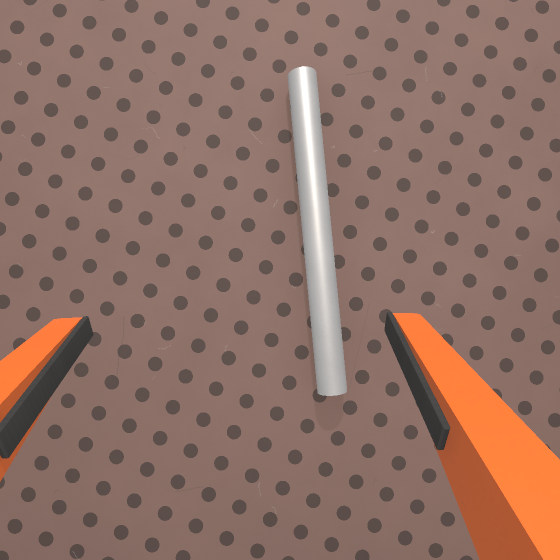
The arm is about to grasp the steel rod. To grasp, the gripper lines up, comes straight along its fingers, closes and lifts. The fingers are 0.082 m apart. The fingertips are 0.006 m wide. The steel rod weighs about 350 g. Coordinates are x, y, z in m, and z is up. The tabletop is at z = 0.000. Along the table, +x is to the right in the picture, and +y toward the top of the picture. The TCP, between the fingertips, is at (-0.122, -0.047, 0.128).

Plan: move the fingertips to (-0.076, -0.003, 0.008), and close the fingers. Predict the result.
It's held firmly, and lifts cleanly.
